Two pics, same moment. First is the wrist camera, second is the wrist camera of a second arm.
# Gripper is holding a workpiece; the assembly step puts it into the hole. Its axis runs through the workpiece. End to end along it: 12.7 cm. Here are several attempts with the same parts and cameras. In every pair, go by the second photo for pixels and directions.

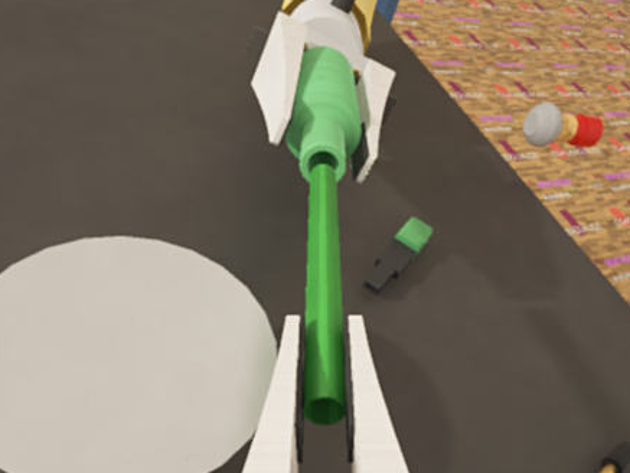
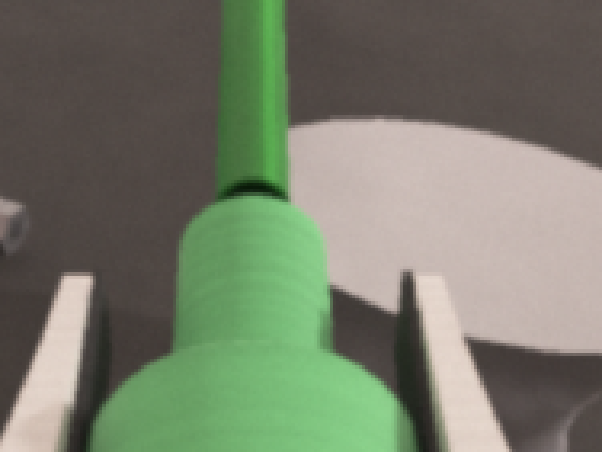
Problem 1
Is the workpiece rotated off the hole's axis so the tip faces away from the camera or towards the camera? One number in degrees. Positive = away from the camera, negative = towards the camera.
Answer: 0

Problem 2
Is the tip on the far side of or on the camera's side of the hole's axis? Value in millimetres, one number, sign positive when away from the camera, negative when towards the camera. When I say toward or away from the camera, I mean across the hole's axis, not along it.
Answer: 0
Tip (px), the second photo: [252, 208]
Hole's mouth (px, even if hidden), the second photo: [252, 252]
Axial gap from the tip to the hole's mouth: 10 mm

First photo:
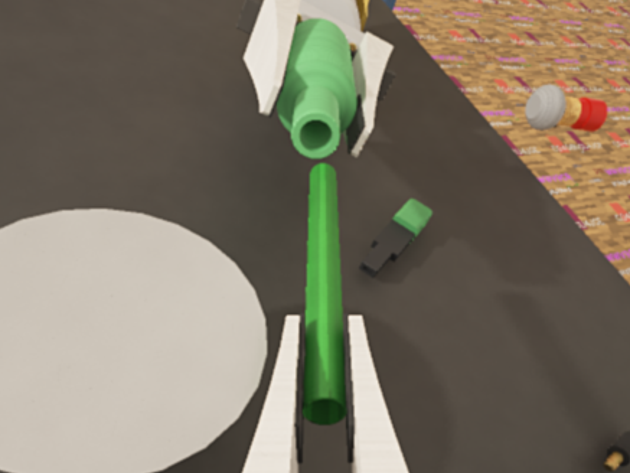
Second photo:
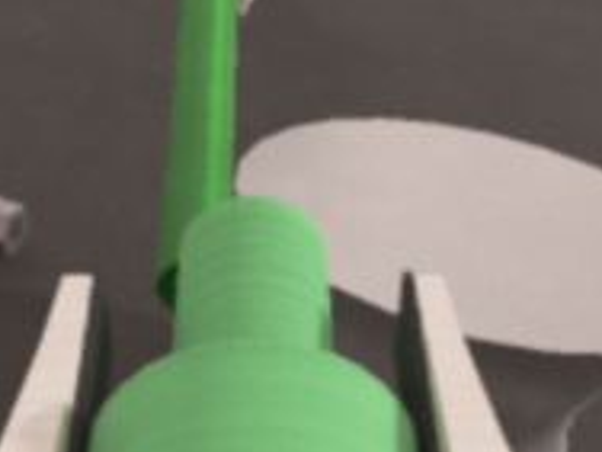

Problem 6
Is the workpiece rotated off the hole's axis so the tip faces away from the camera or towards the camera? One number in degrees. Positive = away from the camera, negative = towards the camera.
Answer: 0

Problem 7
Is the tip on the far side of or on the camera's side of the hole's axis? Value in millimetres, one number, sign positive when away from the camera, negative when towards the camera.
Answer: +12
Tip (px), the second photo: [192, 288]
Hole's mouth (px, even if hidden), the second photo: [252, 252]
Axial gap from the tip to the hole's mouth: 6 mm

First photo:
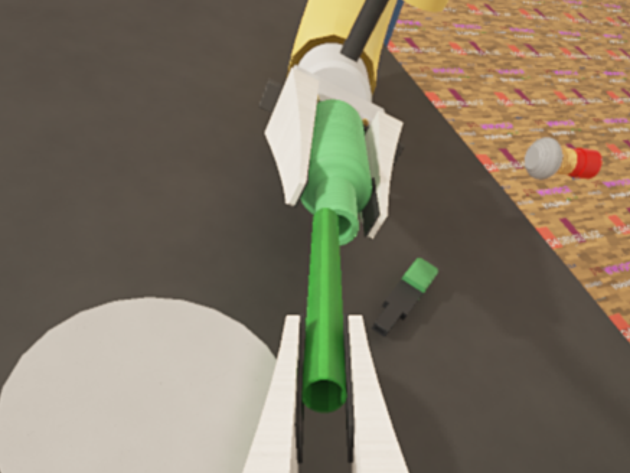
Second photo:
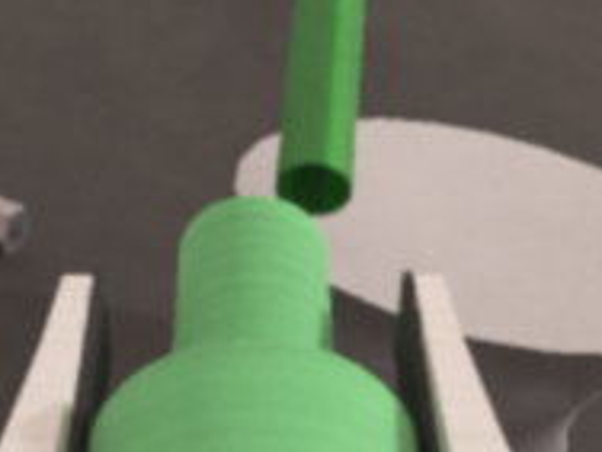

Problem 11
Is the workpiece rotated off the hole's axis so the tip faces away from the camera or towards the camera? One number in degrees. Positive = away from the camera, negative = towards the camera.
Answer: +10

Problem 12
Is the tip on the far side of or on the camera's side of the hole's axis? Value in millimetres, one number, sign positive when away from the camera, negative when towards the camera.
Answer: -5
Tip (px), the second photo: [313, 190]
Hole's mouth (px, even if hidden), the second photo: [252, 252]
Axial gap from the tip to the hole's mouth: 7 mm
